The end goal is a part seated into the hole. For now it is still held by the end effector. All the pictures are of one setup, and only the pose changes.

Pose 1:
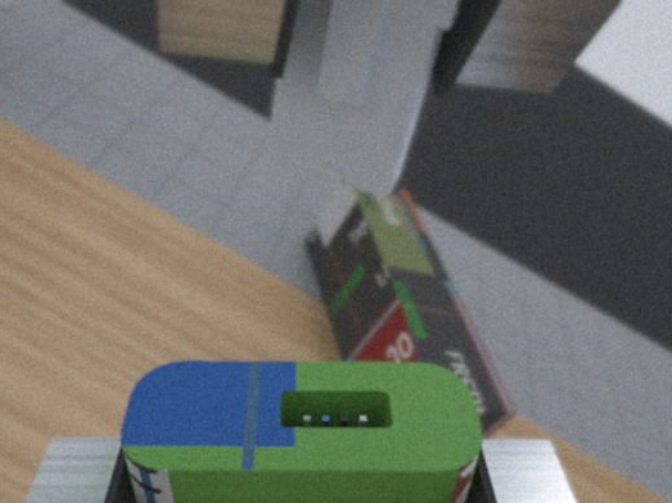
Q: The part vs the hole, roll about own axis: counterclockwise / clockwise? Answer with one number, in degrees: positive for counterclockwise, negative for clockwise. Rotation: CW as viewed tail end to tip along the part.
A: -20
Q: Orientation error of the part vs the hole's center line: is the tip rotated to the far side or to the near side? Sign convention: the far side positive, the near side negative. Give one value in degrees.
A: 5
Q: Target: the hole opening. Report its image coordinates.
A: [335, 408]

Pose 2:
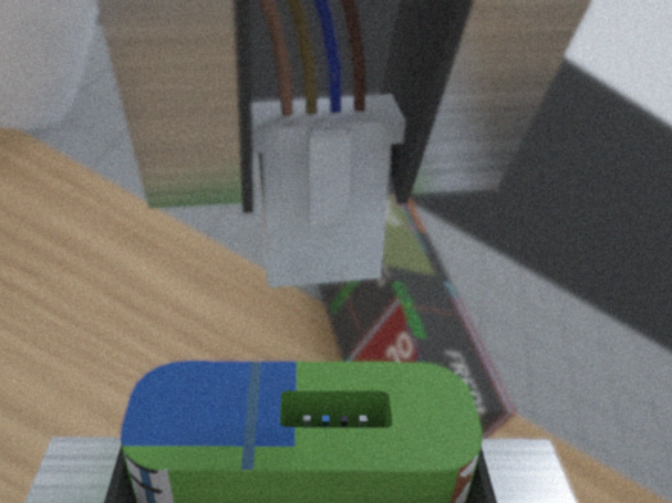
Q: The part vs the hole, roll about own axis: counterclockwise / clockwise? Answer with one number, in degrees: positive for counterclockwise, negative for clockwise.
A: 7
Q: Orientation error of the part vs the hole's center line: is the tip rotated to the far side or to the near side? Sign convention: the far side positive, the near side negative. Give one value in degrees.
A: 2
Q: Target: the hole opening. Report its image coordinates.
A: [335, 408]

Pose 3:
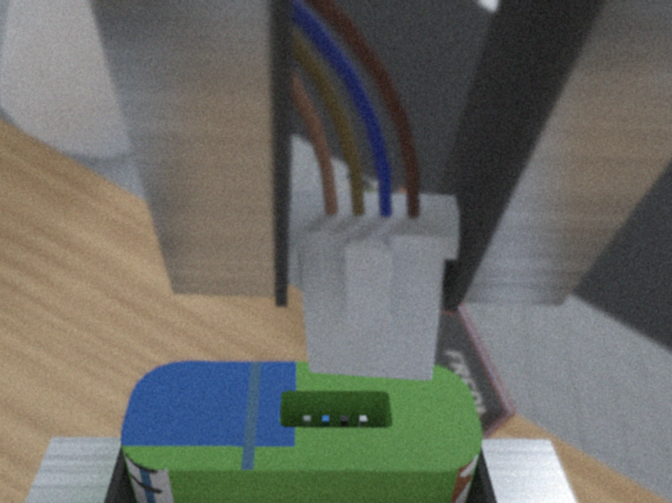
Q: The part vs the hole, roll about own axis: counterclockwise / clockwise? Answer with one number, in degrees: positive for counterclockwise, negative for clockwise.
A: -8
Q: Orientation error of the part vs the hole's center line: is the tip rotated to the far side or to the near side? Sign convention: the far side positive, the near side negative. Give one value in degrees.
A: 6
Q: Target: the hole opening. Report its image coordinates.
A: [335, 408]
